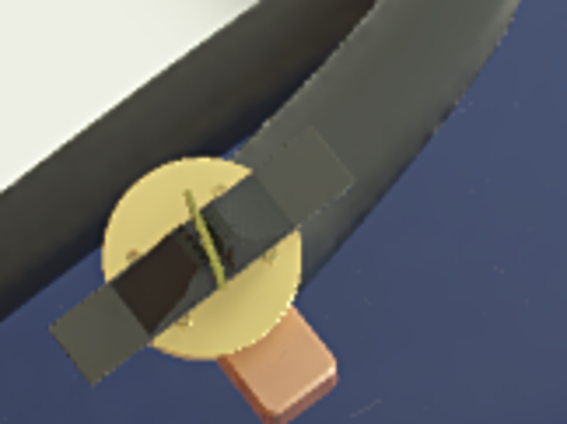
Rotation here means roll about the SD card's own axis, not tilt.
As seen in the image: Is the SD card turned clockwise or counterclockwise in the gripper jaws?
clockwise
